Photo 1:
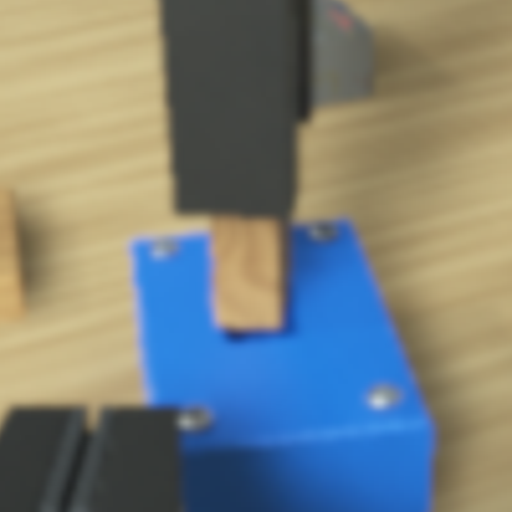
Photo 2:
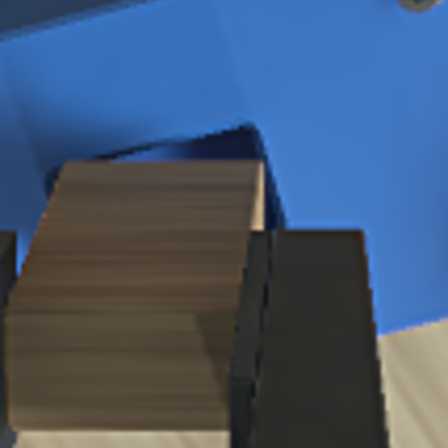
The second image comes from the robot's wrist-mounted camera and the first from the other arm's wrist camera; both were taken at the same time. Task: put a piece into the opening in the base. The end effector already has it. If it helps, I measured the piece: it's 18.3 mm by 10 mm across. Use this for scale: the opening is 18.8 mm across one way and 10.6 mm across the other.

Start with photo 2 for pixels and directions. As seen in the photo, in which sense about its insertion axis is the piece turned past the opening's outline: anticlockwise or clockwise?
clockwise
